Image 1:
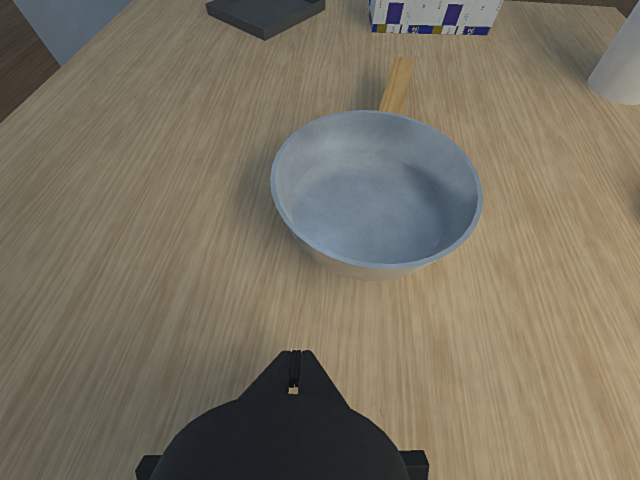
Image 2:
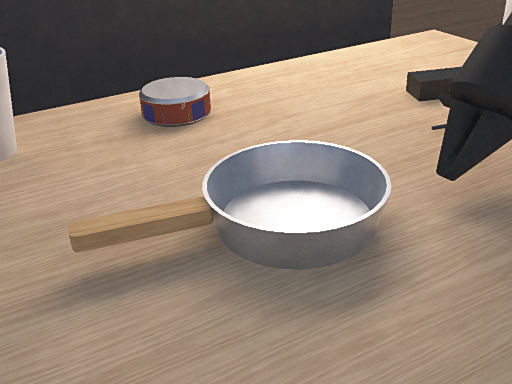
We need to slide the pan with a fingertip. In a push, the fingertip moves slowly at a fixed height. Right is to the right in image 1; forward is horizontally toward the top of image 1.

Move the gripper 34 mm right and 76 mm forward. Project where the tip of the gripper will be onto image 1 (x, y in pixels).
(350, 239)

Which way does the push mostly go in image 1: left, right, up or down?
up

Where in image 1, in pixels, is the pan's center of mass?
(370, 191)

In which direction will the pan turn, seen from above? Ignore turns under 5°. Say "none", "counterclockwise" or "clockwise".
none

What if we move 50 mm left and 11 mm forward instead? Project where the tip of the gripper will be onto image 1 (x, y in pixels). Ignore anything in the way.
(211, 333)

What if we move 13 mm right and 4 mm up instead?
(320, 353)
